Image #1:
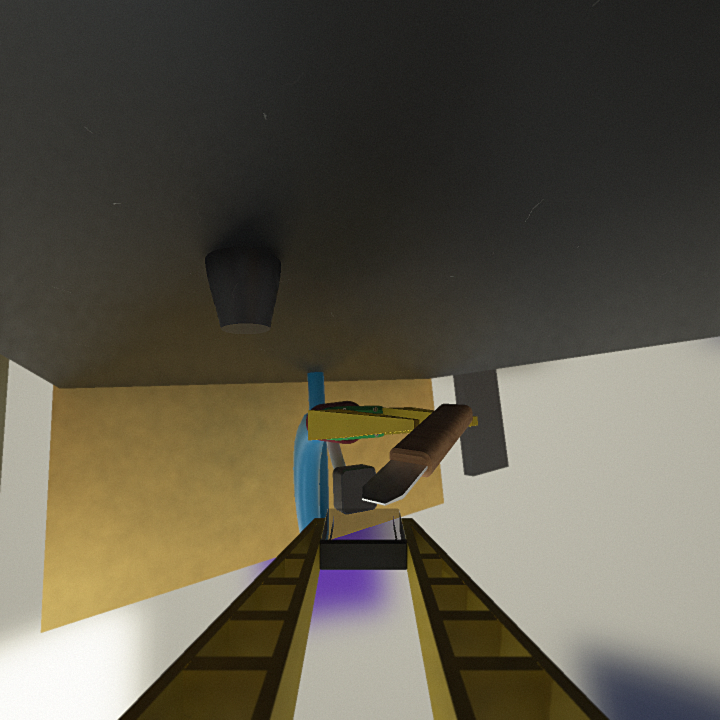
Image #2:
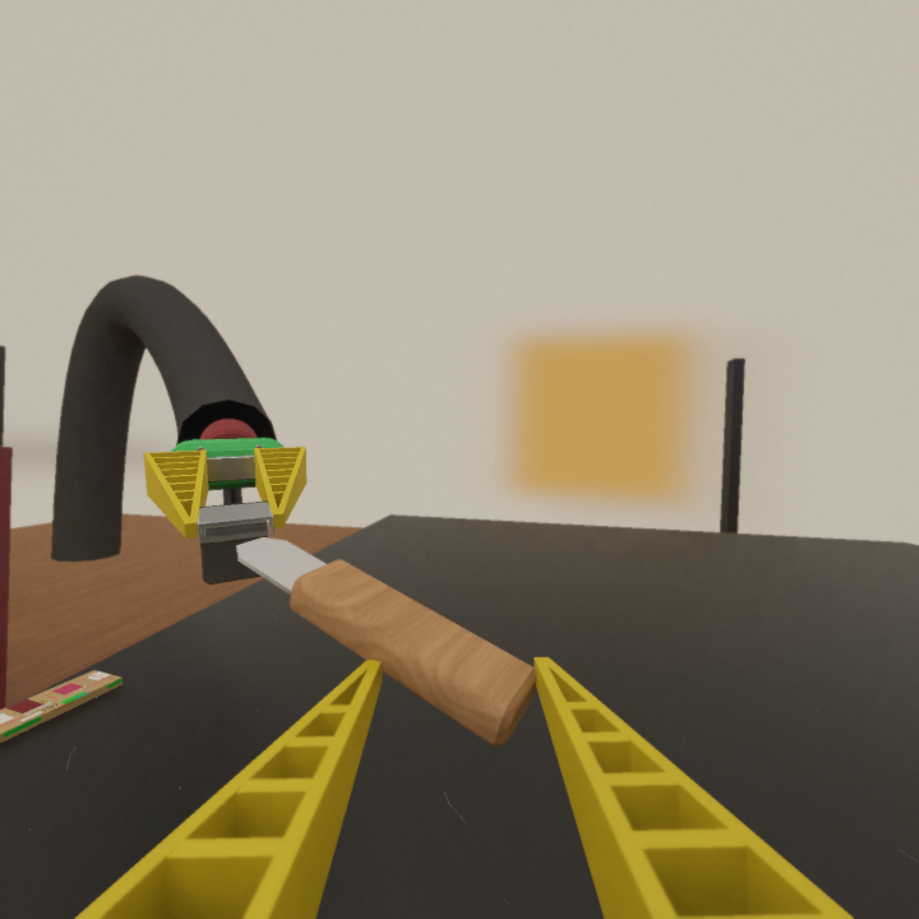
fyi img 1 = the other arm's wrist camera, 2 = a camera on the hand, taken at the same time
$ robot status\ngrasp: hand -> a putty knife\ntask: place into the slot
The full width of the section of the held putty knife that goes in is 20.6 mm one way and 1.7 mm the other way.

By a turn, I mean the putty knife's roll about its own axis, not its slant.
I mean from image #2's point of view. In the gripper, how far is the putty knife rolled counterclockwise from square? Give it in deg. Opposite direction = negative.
-23

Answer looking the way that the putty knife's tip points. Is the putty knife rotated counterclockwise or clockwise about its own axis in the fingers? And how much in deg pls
Clockwise, 23°

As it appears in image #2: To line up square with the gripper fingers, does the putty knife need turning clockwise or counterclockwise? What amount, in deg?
Counterclockwise, 23°

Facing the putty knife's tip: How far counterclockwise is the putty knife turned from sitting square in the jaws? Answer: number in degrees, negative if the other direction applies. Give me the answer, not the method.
23
